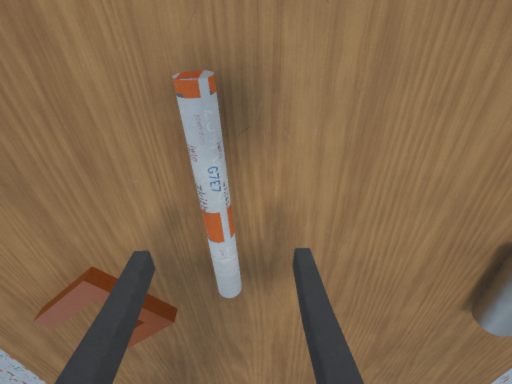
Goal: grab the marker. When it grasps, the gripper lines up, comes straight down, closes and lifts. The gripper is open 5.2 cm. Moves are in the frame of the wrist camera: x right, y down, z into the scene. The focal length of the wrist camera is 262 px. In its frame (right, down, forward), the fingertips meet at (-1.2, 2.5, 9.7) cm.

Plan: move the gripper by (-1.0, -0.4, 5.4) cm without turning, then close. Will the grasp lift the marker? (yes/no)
yes

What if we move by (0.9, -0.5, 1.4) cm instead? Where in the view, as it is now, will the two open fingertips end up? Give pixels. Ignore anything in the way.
(186, 240) and (308, 238)
